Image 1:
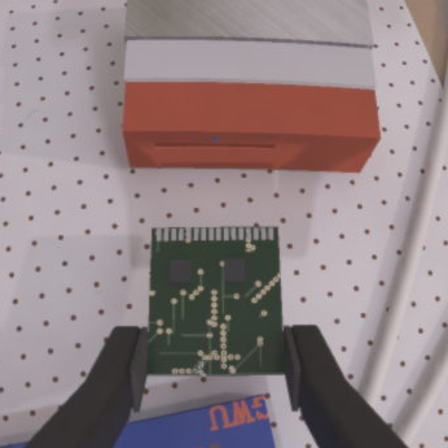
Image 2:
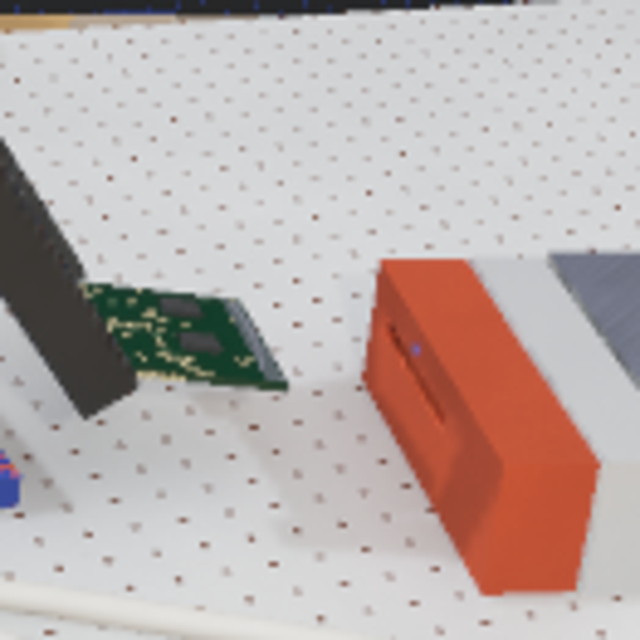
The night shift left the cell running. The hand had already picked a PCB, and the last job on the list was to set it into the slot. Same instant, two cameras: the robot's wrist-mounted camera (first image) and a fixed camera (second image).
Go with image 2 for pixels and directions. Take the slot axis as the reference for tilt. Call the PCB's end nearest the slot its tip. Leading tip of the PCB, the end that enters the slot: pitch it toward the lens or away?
Toward the lens
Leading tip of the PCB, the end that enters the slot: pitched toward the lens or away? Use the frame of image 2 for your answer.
Away
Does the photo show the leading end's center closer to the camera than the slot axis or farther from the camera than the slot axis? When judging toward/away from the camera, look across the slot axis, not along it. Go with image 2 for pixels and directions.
Closer
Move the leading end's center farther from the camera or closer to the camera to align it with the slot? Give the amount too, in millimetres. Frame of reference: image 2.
Farther, 2.6 mm
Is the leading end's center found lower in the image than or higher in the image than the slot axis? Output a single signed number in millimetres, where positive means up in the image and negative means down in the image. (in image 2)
+5.1
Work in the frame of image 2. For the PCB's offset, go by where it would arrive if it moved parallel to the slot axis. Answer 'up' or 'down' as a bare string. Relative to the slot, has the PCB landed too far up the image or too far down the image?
up
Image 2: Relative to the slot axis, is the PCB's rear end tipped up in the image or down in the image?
Up
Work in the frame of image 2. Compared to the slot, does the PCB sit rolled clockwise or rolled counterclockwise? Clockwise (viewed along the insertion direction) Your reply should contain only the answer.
Counterclockwise
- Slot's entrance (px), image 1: (214, 146)
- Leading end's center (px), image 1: (214, 227)
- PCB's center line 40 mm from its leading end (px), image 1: (215, 373)
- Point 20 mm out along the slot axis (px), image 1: (214, 209)
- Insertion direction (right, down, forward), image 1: [0.00, -0.98, 0.22]
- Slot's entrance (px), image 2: (413, 372)
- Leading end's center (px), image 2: (264, 345)
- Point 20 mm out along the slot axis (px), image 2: (303, 374)
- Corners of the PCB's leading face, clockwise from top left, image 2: (241, 299), (291, 384), (288, 393), (239, 307)
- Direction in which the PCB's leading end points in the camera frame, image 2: [0.91, 0.10, 0.40]
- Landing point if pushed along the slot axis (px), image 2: (417, 343)
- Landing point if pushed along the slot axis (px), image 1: (214, 137)
